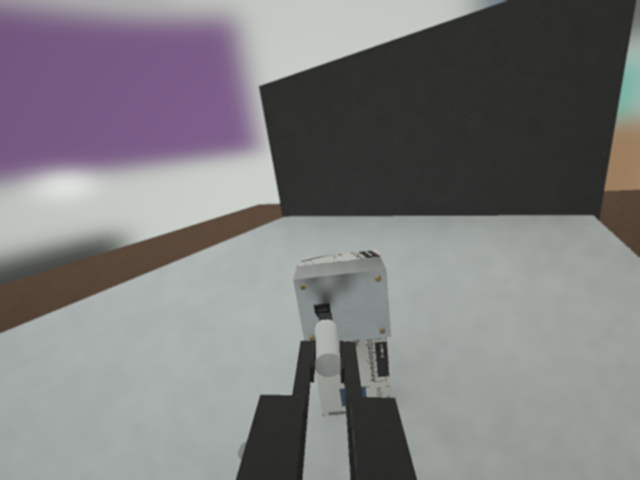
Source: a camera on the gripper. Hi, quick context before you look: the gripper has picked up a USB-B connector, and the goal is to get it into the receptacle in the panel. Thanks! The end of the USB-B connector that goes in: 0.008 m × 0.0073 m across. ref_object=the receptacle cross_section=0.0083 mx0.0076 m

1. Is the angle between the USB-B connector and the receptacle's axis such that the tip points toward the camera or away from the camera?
Away
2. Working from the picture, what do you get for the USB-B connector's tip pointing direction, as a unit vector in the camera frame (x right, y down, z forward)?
[-0.02, -0.26, 0.96]
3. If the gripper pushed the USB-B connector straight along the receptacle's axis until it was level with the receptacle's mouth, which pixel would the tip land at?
[325, 311]
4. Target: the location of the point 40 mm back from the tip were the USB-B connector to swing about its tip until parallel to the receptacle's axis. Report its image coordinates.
[323, 366]
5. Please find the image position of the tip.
[325, 317]
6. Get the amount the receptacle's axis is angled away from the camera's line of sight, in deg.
32°
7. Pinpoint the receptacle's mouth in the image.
[322, 310]
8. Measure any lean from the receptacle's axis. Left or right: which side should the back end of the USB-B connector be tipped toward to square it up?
Left
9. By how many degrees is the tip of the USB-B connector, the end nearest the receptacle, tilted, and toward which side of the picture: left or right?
3° to the left
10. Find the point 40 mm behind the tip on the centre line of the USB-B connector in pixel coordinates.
[328, 363]
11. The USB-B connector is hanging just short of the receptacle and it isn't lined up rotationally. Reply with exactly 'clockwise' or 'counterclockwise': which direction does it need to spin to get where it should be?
counterclockwise
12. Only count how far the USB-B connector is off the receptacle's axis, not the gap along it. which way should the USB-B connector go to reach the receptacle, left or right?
left
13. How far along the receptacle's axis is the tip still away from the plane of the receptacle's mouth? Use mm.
7.8 mm
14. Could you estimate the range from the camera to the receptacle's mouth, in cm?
18.1 cm
